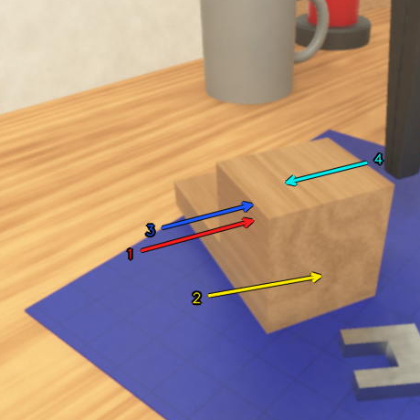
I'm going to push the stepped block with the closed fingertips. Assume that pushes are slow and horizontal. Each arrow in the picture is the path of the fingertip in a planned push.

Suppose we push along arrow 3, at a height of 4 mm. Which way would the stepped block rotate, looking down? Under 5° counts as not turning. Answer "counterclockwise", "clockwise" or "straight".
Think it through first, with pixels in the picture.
The push goes from [162, 227] to [251, 204].
In the picture, it goes mostly right.
The center of mass is at [281, 224]. Projected to the push's height, it's at [280, 257].
The push's line passes above the center of mass.
Pushing right, above the center of mass, turns it clockwise.
Answer: clockwise
